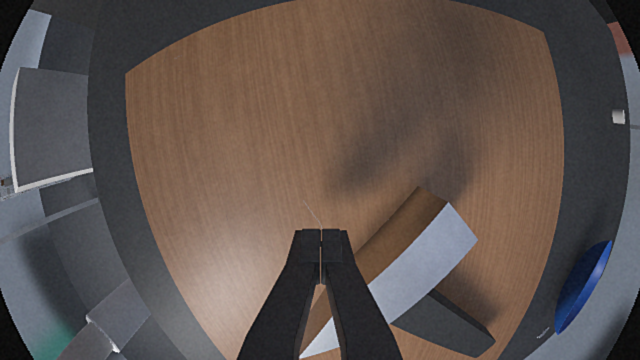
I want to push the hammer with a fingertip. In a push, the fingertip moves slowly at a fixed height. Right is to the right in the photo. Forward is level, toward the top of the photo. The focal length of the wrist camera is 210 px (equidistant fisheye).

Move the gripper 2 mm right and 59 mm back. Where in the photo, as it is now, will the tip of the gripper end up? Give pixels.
(324, 327)

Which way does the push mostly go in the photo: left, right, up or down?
down

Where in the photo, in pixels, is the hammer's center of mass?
(391, 285)

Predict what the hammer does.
It slides, and turns counterclockwise by about 15° (seen from above).

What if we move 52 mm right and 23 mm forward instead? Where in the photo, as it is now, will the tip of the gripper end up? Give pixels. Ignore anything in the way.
(437, 189)

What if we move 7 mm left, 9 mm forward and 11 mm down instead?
(305, 214)

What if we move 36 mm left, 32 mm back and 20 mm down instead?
(261, 270)
